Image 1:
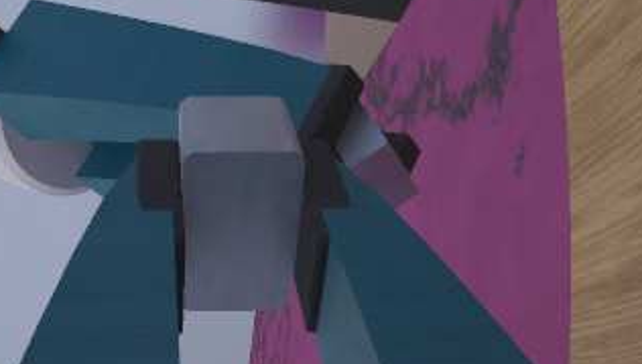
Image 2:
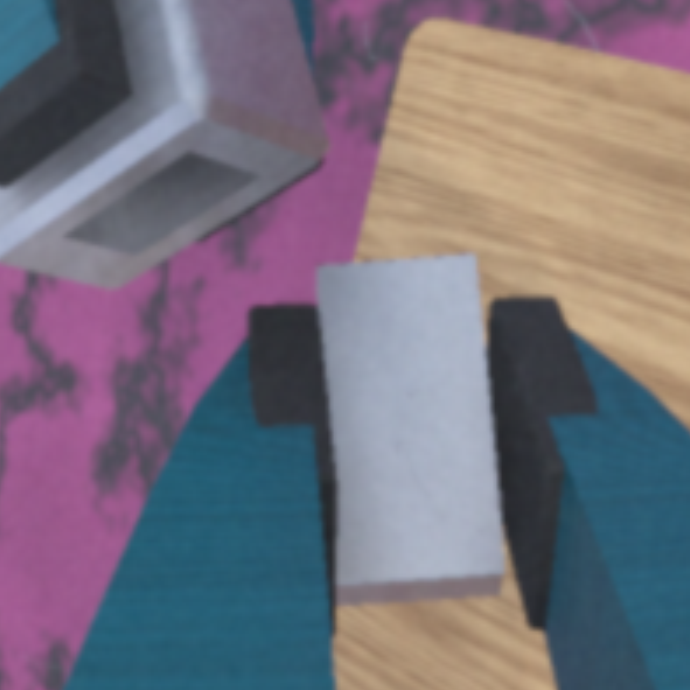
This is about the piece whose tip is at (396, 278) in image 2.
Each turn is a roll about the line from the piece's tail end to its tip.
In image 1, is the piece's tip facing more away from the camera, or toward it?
toward
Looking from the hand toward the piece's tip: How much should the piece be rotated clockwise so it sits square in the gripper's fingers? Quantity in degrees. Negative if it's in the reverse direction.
6
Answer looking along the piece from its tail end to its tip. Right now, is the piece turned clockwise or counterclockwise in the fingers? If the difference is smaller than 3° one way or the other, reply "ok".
counterclockwise
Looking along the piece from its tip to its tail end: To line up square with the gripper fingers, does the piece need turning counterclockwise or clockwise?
counterclockwise
